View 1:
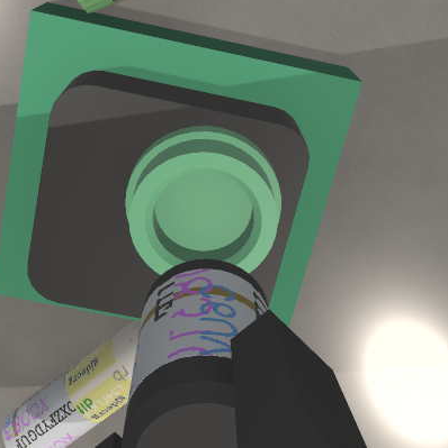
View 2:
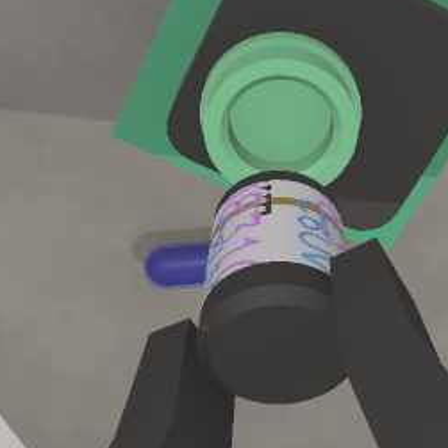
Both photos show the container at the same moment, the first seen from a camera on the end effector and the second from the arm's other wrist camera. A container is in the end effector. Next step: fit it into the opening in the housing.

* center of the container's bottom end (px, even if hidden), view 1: (206,308)
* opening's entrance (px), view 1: (203,222)
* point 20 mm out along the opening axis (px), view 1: (203,260)
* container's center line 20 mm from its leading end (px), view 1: (205,375)
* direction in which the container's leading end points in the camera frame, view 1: [0.00, -0.32, 0.95]
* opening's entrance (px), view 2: (280,132)
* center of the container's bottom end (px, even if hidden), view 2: (277,221)
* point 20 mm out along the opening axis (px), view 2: (281,170)
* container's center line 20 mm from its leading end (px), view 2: (278,283)
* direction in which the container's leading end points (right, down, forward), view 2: [-0.01, -0.30, 0.95]
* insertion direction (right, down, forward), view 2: [0.00, -0.31, 0.95]
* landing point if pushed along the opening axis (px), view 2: (277,133)
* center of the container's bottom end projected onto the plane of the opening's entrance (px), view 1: (205,220)

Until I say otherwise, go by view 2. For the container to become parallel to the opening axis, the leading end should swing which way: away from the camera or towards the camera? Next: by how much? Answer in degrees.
0 degrees

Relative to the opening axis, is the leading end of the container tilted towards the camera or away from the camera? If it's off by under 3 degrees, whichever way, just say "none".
none

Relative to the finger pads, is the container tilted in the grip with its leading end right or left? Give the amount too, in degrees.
1 degree left

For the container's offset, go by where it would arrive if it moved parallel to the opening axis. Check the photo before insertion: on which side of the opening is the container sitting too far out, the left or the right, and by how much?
The left, 0.8 mm
